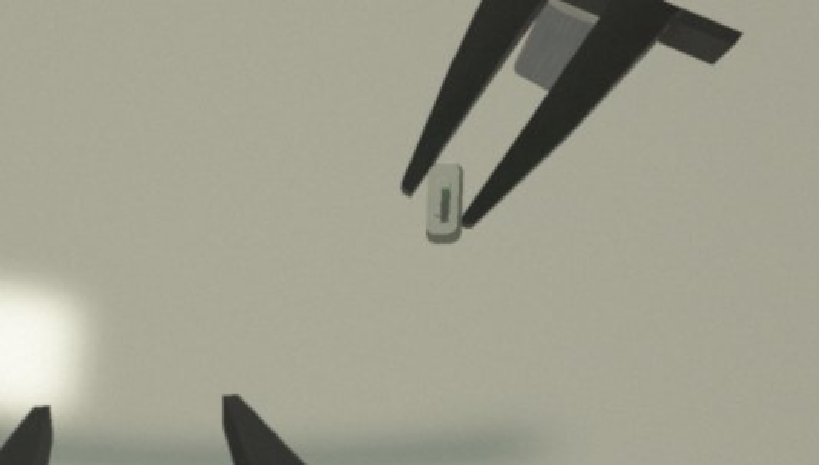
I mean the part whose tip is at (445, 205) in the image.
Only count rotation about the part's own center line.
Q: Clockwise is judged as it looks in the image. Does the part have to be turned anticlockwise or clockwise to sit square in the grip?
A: Clockwise
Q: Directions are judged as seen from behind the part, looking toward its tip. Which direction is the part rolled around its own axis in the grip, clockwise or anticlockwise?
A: Clockwise
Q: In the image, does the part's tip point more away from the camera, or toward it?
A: Toward
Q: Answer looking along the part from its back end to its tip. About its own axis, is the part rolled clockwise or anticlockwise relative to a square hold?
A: Clockwise
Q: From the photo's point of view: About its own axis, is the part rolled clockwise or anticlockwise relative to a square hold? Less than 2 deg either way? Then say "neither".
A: Anticlockwise
